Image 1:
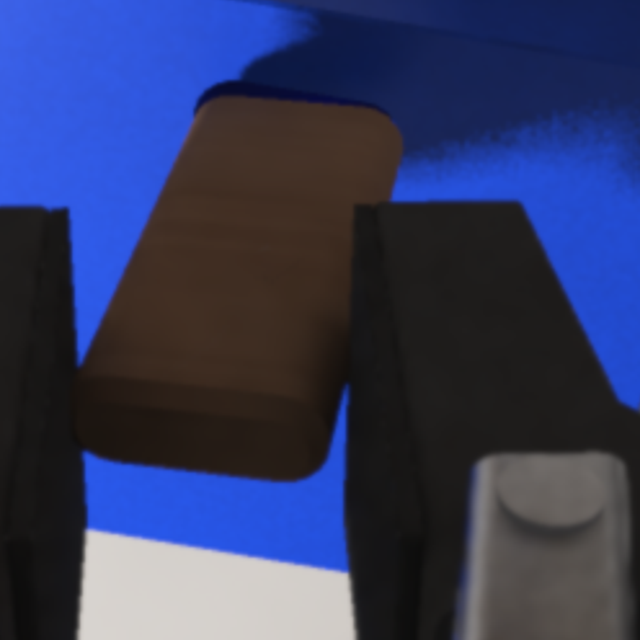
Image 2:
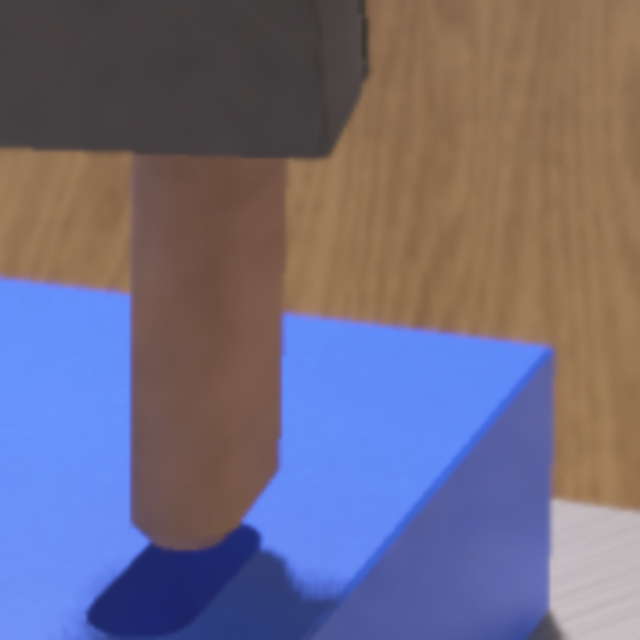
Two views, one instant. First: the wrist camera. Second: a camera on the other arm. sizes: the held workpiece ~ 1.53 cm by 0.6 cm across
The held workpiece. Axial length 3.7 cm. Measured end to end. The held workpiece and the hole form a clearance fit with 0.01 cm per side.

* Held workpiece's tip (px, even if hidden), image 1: (299, 132)
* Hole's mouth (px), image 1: (296, 127)
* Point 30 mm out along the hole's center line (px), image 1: (276, 360)
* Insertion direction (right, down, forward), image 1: [0.08, -0.51, 0.86]
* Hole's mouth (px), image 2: (175, 576)
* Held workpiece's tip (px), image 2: (206, 510)
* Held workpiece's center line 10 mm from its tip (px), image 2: (208, 337)
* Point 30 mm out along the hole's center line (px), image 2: (155, 66)
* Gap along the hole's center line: 4.5 mm
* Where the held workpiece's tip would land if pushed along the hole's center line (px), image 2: (208, 582)
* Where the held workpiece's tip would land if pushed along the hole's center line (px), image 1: (301, 104)

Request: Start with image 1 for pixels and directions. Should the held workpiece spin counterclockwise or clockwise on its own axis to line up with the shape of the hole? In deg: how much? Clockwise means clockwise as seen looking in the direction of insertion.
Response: 9° clockwise

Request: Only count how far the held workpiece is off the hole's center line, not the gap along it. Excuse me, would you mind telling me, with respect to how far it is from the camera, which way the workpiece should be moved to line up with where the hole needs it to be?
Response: Farther from the camera

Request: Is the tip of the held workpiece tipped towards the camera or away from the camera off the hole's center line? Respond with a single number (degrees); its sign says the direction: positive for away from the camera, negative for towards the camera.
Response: 0

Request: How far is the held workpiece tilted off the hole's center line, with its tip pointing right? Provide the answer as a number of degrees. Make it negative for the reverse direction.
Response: 7

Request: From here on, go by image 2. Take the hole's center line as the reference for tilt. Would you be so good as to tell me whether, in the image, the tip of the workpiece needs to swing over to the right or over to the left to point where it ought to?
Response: It needs to swing 3° over to the right.
